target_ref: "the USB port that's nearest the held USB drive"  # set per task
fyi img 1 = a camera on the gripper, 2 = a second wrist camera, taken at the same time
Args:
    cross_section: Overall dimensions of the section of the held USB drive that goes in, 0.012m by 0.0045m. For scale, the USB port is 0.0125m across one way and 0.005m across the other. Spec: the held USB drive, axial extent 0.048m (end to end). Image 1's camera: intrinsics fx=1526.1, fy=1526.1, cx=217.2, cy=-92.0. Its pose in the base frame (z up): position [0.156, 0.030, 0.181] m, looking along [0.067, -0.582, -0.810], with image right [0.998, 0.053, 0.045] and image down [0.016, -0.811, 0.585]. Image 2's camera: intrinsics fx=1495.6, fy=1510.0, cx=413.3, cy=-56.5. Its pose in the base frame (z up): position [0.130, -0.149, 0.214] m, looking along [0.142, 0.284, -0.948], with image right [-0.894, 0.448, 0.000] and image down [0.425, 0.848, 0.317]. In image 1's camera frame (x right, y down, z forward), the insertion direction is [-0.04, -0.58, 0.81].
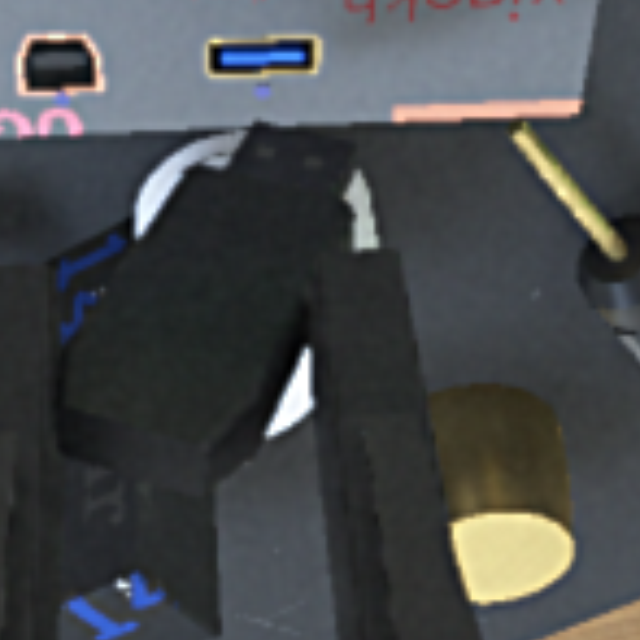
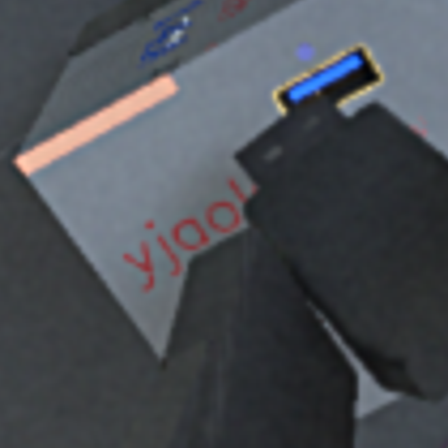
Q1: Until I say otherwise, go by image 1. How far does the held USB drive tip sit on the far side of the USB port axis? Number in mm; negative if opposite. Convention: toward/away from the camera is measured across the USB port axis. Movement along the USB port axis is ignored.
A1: +2.4

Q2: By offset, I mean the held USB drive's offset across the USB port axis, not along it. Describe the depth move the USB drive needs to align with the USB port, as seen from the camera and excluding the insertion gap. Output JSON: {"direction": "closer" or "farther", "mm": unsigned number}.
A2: {"direction": "closer", "mm": 2.4}

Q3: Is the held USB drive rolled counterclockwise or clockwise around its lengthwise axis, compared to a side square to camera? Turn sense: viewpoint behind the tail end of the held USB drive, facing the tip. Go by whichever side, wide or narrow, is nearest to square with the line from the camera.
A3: counterclockwise

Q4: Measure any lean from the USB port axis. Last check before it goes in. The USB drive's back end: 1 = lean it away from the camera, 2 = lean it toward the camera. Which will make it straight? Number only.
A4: 1

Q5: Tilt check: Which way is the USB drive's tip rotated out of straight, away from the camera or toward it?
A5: The tip is rotated 13° away from the camera.

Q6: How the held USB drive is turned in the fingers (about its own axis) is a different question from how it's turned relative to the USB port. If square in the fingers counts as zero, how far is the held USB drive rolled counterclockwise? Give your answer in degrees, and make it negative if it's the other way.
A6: -2
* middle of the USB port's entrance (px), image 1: (262, 56)
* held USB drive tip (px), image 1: (305, 146)
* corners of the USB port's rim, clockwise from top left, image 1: (209, 42), (316, 38), (315, 70), (209, 74)
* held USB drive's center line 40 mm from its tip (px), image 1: (166, 388)
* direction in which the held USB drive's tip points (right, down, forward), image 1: [0.36, -0.40, 0.84]
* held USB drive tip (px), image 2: (284, 135)
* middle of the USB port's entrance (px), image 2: (328, 86)
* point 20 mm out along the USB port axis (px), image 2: (318, 161)
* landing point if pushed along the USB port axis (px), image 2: (292, 88)
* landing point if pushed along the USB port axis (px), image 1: (295, 68)
